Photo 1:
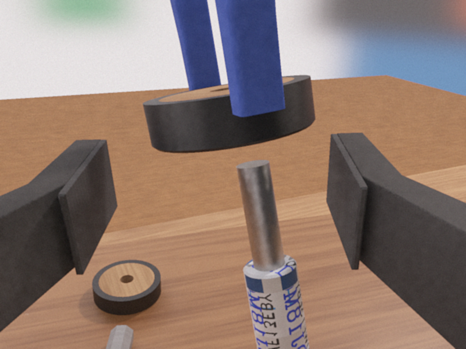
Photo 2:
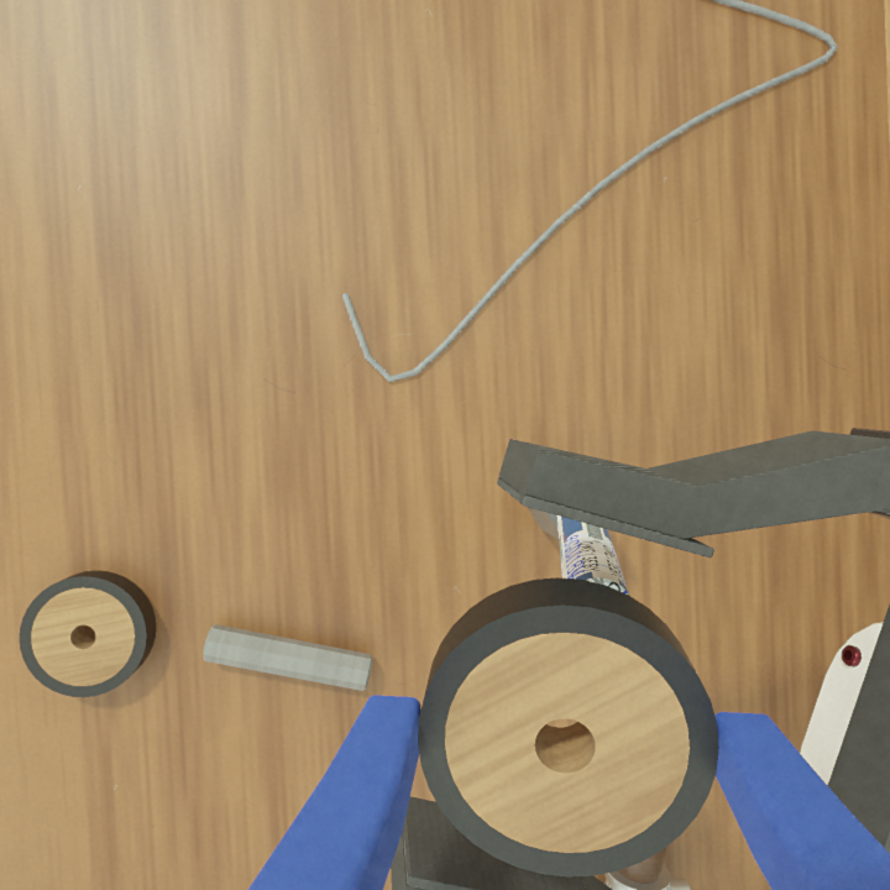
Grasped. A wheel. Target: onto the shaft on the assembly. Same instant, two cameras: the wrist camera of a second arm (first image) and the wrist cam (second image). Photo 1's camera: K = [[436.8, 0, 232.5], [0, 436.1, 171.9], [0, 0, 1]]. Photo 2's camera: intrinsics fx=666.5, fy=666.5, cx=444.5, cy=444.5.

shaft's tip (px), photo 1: (252, 164)
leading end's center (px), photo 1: (233, 132)
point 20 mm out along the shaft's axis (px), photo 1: (239, 84)
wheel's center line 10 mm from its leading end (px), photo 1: (227, 95)
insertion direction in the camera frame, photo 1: [0.17, 0.96, 0.21]
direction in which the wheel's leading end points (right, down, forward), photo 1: [0.16, 0.95, 0.26]
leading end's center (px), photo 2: (559, 702)
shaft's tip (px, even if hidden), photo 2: (612, 675)
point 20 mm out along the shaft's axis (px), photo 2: (626, 745)
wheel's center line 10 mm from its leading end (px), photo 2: (564, 739)
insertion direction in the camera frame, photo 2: [0.14, -0.17, 0.98]
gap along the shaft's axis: 8 mm
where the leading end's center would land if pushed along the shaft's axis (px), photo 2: (558, 679)
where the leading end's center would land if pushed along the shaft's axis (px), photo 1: (238, 160)
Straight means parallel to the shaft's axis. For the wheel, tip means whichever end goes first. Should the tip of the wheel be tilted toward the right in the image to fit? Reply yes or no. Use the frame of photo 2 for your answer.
yes
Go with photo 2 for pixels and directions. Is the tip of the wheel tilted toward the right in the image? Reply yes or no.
no
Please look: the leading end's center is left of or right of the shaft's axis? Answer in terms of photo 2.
left
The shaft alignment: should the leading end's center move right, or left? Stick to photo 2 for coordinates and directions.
right
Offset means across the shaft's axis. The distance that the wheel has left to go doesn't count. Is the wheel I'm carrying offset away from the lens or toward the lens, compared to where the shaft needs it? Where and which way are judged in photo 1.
It's offset away from the lens.
